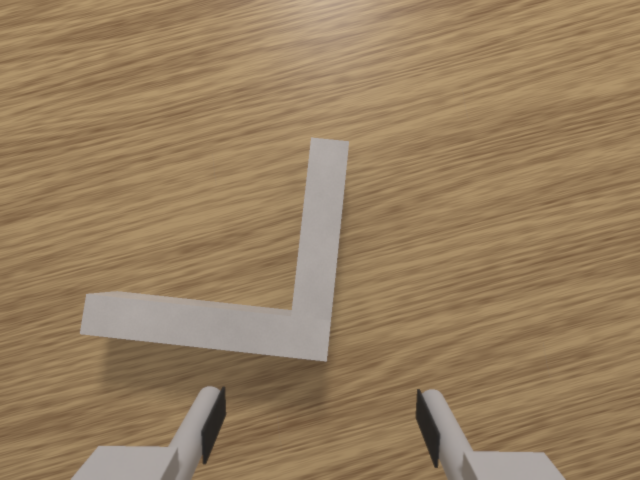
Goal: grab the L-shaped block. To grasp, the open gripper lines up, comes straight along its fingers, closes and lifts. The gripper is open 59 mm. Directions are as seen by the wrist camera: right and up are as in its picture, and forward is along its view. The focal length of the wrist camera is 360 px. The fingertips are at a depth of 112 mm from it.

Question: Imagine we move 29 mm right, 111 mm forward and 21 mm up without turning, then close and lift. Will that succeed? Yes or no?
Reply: No
